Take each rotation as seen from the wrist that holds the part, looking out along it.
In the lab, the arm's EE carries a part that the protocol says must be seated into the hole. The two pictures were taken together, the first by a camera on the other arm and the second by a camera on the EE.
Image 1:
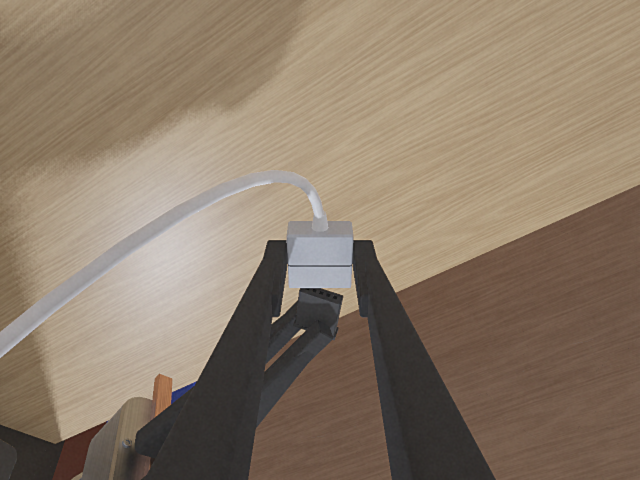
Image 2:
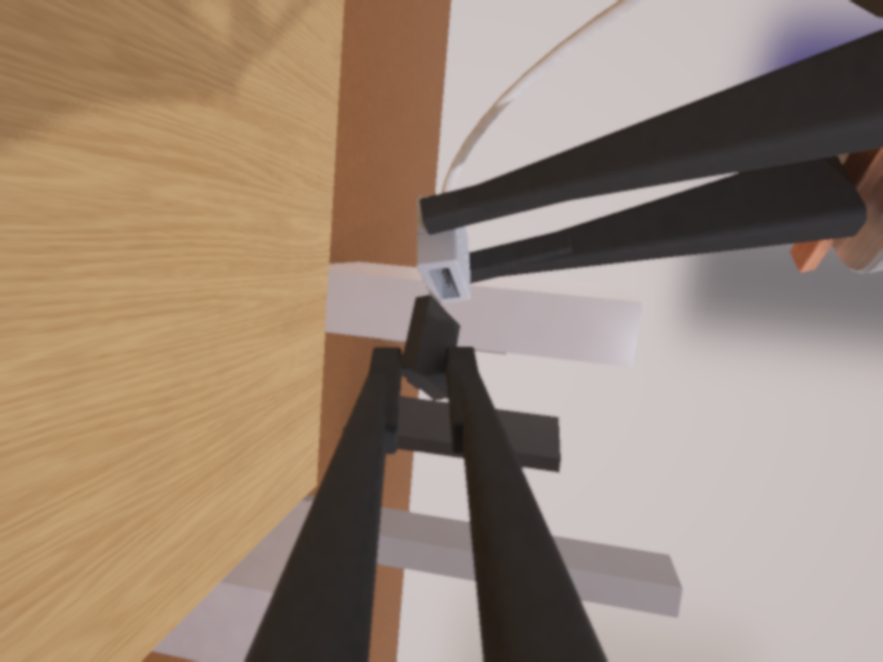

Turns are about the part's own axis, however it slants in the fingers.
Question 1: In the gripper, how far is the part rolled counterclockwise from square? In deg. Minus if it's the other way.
+31
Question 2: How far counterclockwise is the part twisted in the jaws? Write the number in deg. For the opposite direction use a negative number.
+31
